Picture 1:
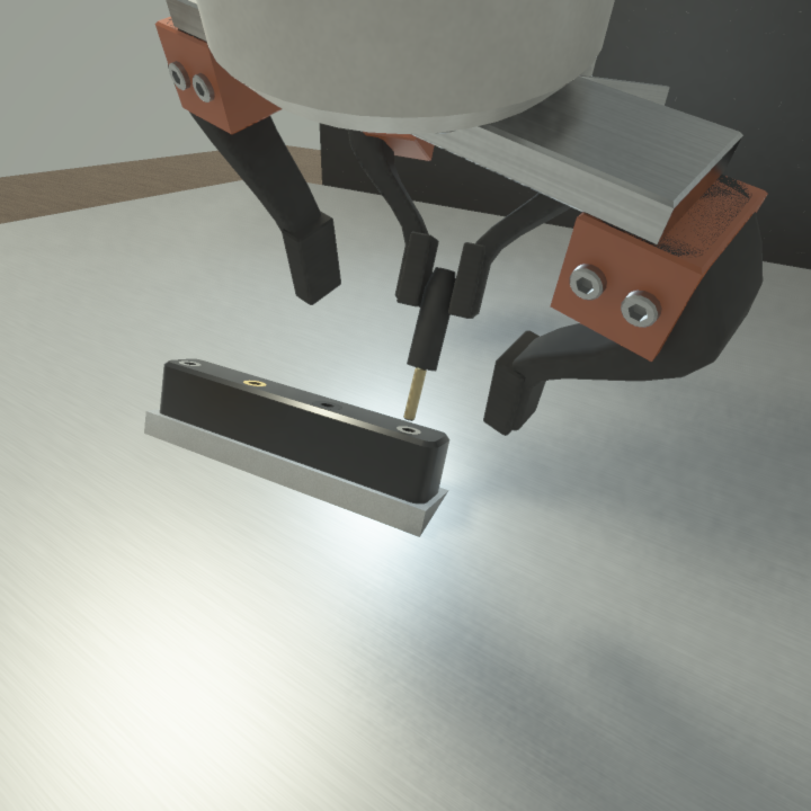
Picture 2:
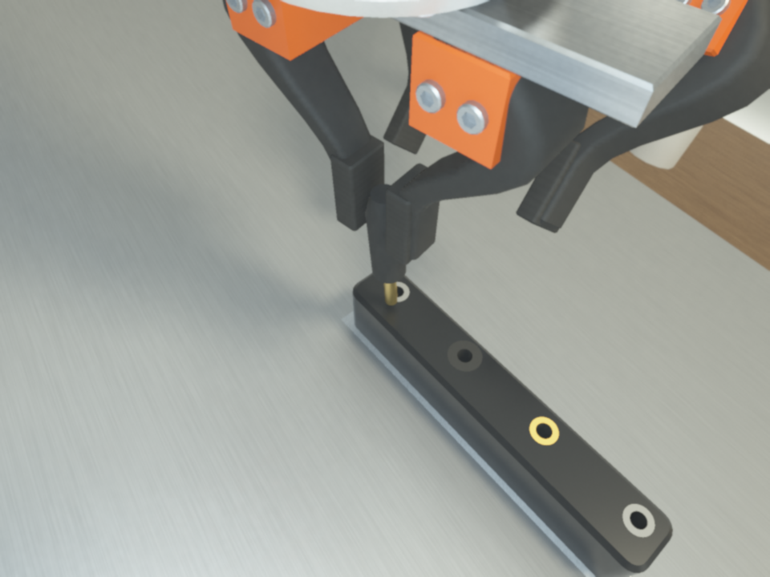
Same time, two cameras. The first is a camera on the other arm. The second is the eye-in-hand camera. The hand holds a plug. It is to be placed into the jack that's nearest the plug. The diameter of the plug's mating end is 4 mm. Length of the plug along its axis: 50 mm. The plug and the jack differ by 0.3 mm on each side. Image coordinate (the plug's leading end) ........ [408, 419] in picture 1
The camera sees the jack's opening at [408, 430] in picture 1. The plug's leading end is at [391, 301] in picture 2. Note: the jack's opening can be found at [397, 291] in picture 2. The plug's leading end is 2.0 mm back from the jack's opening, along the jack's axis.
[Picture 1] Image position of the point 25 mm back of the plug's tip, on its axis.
[426, 346]
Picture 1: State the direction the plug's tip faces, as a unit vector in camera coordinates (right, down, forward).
[-0.23, 0.96, 0.15]
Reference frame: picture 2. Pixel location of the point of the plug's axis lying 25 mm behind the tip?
[388, 255]
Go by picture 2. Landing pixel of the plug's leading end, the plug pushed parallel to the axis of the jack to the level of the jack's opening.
[391, 304]
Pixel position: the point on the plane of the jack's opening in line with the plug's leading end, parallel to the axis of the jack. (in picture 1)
[407, 425]
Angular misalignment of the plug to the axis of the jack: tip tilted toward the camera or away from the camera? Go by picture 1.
toward
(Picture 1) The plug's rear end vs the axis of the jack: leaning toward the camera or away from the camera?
away
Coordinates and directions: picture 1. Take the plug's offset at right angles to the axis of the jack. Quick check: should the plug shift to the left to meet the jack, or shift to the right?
It should shift to the right.
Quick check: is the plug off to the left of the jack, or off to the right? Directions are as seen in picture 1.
It's off to the left.
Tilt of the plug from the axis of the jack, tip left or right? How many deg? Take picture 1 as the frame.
left, 2°
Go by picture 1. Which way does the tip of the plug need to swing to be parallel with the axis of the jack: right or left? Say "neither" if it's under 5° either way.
neither
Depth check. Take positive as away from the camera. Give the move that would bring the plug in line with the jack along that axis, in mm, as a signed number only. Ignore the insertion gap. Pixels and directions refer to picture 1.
-5.4
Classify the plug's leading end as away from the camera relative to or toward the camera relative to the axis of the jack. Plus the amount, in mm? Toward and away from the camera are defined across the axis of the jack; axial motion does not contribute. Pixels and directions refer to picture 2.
toward, 5.2 mm
